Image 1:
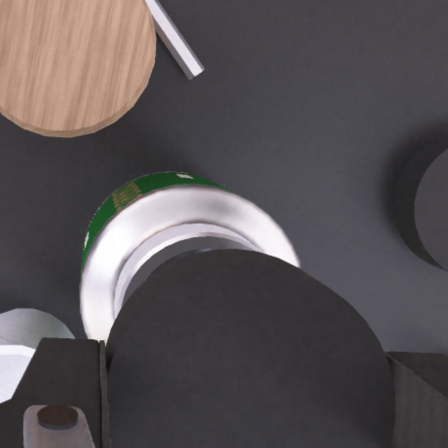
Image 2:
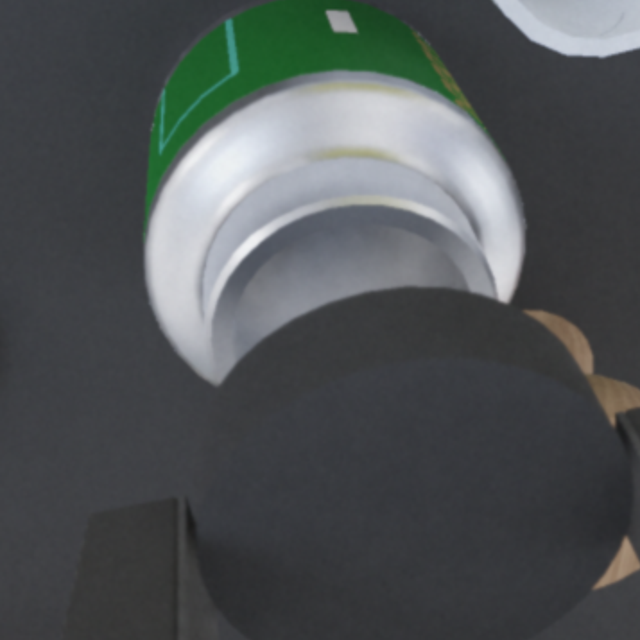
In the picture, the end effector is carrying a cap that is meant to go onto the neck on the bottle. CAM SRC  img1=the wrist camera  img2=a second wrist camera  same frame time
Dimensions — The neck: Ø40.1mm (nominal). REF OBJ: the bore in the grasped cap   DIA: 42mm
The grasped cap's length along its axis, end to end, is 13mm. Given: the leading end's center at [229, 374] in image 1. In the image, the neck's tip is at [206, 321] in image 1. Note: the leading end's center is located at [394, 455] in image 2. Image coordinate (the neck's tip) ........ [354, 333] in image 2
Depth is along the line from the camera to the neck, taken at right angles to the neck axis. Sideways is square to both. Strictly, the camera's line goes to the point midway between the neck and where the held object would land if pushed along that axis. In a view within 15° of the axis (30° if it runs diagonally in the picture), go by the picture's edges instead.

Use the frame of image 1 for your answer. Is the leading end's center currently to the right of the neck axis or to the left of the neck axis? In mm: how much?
left, 1.1 mm

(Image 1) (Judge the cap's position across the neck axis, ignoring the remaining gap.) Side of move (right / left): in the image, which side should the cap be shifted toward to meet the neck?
Right
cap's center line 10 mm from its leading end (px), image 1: [244, 400]
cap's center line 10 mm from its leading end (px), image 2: [411, 518]
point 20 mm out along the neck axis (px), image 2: [377, 426]
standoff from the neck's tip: 26.0 mm
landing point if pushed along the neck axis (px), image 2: [361, 328]
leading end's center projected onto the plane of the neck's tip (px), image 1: [201, 323]

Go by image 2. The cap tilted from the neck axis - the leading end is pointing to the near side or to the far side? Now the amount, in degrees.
0 degrees

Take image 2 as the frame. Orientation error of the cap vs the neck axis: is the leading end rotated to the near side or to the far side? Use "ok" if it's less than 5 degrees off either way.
ok
